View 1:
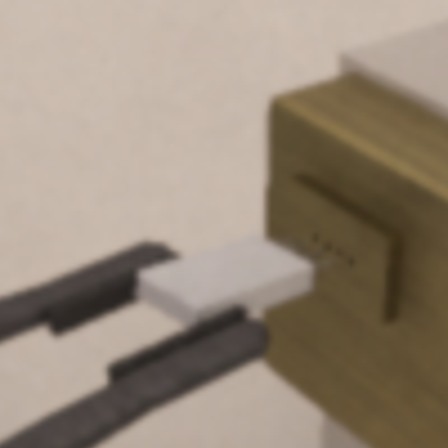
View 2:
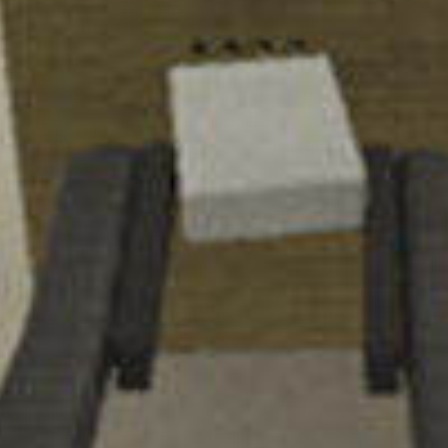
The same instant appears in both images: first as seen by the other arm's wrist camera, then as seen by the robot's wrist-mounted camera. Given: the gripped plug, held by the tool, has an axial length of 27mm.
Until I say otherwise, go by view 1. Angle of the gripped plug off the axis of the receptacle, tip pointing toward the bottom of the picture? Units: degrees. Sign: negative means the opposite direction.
1

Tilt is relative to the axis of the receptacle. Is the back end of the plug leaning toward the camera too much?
Yes

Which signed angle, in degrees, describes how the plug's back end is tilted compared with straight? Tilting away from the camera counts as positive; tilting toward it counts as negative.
-10°

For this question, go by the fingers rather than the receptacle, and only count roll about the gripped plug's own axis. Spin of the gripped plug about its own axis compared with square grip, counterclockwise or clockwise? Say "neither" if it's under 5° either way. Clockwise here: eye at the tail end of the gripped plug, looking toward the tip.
neither

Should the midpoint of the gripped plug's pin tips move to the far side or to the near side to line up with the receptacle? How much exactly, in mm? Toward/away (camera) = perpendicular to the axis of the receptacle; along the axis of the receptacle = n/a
far side, 0.8 mm
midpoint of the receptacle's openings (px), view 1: (332, 250)
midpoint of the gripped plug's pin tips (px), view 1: (313, 249)
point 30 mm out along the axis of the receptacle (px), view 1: (149, 321)
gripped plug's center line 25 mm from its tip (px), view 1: (175, 299)
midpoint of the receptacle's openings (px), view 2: (247, 49)
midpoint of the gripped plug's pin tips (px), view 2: (243, 55)
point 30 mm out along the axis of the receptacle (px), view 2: (223, 273)
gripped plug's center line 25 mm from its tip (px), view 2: (273, 199)
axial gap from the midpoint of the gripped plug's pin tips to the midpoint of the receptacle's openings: 3.5 mm
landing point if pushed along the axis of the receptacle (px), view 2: (246, 33)
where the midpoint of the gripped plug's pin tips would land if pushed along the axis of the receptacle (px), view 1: (333, 242)
